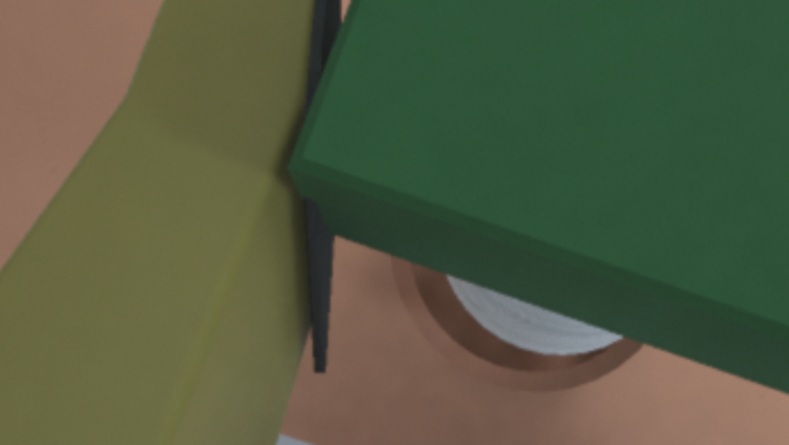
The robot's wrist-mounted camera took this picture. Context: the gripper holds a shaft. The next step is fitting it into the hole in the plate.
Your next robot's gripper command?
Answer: Move the shaft 1.4 mm to the left. Then slide it straight in.
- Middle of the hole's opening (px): (535, 240)
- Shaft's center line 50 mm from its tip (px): (624, 108)
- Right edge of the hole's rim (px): (661, 240)
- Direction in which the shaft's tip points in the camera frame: [0.00, 0.33, 0.94]
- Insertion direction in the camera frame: [-0.01, 0.30, 0.95]
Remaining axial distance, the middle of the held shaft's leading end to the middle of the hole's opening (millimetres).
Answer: Can't tell exactly when looking along the axis: about 5 to 21 mm. A side view would settle it.
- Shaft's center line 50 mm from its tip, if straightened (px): (637, 135)
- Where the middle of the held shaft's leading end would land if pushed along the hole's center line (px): (549, 240)
